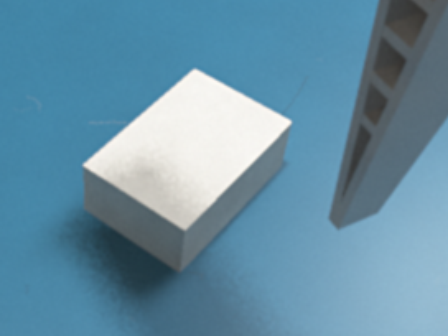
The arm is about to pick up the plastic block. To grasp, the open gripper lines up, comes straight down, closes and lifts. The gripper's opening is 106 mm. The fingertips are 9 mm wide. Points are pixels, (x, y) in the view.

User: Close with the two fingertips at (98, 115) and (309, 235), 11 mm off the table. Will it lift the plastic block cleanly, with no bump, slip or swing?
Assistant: Yes
